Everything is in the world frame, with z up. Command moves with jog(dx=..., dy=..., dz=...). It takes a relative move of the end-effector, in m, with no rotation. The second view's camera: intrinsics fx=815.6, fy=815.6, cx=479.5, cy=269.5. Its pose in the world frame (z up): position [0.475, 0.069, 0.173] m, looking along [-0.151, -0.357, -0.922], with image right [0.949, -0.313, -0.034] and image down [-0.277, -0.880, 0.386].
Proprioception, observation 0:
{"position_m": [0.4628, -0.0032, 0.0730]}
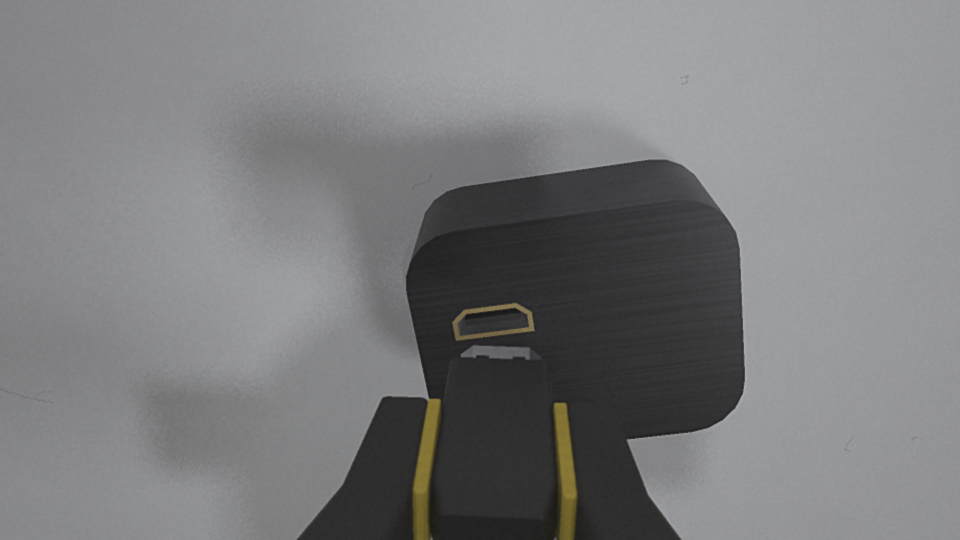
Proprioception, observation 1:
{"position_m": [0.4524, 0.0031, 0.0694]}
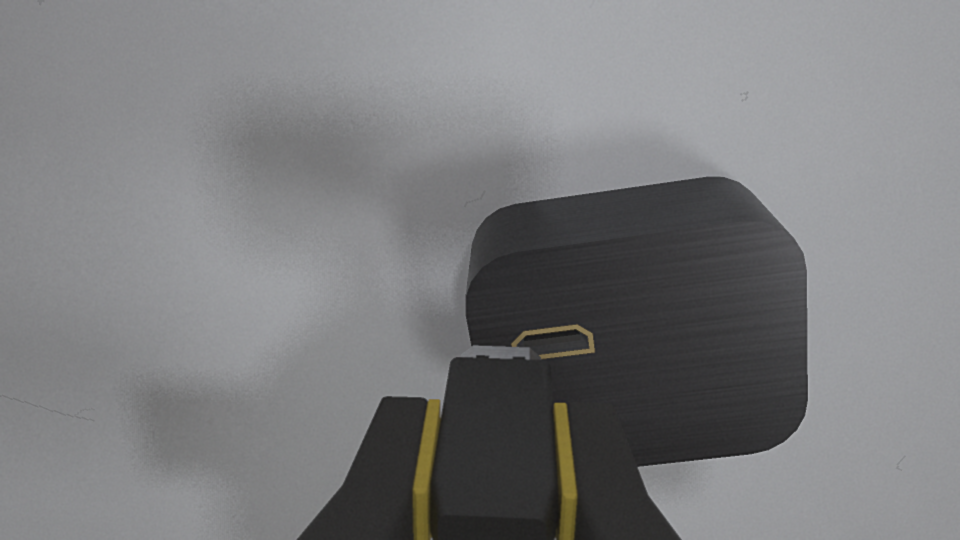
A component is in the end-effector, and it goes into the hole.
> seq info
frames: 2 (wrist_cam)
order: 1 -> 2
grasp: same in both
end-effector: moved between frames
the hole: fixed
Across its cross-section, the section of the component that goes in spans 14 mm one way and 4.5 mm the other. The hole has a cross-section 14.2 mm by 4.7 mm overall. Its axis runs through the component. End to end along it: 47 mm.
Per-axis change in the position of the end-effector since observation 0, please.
[-0.0104, 0.0063, -0.0036]
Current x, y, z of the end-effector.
[0.4524, 0.0031, 0.0694]
